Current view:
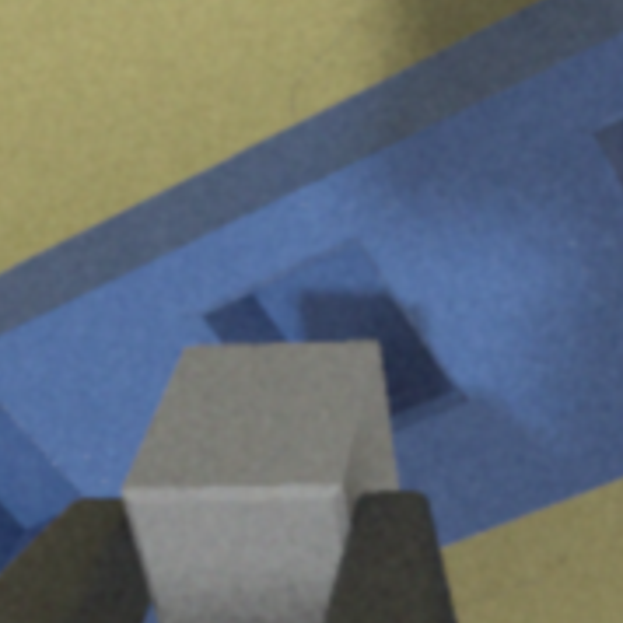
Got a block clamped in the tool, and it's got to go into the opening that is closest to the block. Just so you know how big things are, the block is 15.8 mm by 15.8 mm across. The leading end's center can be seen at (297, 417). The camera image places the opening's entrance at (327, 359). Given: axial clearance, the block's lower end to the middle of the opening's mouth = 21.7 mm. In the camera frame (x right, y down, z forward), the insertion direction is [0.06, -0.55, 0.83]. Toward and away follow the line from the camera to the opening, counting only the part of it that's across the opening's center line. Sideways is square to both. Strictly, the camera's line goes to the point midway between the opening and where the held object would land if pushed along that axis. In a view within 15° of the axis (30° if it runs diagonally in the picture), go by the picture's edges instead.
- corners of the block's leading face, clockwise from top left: (197, 348), (371, 344), (391, 482), (228, 486)
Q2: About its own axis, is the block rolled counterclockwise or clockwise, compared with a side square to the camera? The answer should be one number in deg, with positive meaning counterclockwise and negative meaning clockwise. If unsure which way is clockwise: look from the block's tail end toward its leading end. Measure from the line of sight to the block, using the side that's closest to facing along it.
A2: 22
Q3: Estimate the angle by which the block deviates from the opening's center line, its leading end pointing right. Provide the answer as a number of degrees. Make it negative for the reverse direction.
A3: -4
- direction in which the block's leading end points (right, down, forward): [-0.01, -0.56, 0.83]
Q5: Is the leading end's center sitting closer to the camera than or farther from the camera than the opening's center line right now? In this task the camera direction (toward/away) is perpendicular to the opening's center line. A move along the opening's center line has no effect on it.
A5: closer
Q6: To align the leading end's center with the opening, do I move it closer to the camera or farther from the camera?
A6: farther
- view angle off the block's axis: 37°
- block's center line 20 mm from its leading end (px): (249, 574)
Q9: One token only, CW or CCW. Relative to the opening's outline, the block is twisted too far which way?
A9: CW
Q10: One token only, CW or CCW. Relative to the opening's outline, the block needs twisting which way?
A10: CCW
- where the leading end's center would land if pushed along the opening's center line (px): (353, 291)
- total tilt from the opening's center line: 4°
